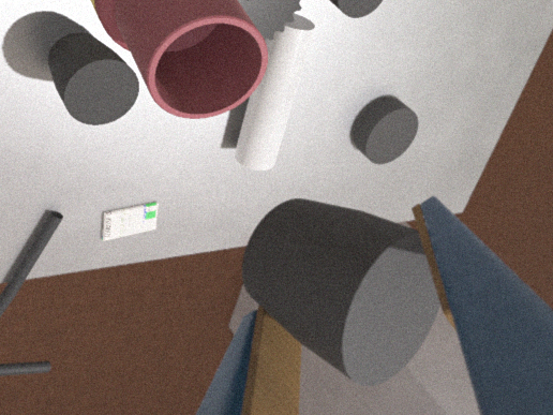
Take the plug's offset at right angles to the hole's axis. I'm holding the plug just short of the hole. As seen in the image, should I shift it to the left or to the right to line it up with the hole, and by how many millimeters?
To the right, 4.8 mm
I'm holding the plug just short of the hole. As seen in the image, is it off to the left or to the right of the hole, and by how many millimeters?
To the left, 4.8 mm
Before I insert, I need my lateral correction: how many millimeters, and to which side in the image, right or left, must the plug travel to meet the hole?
4.8 mm, right
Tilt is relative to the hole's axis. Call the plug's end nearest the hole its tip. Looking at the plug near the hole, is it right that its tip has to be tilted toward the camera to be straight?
Yes
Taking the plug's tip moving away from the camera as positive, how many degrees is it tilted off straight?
10°
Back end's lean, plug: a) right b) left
a
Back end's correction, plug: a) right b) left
b
